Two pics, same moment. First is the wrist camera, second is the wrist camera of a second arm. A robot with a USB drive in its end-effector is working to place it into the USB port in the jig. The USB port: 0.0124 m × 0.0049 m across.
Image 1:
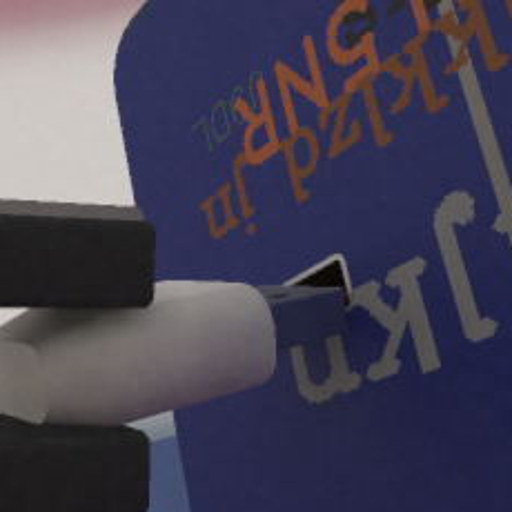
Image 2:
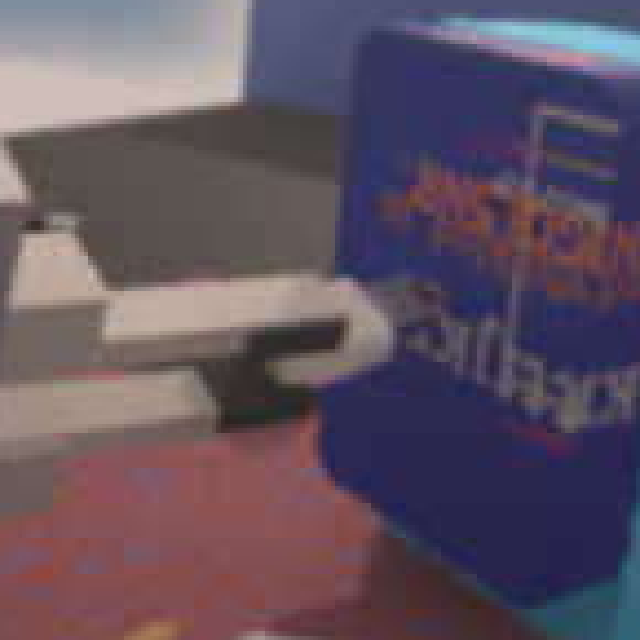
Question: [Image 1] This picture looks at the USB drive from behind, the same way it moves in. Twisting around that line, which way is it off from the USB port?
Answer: Clockwise.
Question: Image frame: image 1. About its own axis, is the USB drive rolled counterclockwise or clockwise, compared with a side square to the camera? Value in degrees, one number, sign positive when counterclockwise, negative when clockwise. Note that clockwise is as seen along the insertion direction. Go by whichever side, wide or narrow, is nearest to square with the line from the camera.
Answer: -12.2
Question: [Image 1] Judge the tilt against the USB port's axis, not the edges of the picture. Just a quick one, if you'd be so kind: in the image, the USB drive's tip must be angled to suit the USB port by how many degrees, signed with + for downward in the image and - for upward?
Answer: +9.9°
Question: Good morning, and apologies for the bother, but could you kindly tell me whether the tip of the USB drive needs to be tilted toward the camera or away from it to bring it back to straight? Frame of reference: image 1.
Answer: Toward
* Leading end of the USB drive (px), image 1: [303, 307]
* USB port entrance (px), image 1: [306, 301]
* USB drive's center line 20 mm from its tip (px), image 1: [146, 345]
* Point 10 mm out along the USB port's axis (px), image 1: [228, 301]
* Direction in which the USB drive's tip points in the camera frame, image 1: [0.82, -0.16, 0.54]
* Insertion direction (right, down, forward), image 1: [0.87, 0.01, 0.49]
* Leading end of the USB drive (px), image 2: [416, 301]
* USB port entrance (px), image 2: [419, 297]
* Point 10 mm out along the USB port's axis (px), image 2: [378, 302]
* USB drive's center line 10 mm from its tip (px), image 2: [375, 315]
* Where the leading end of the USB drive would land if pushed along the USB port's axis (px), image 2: [420, 301]
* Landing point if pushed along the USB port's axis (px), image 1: [310, 307]
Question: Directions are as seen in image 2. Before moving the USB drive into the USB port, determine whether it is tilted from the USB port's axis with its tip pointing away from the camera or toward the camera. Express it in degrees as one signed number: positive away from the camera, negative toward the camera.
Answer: -3.8
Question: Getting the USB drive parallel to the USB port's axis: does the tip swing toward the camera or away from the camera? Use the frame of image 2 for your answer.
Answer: Away
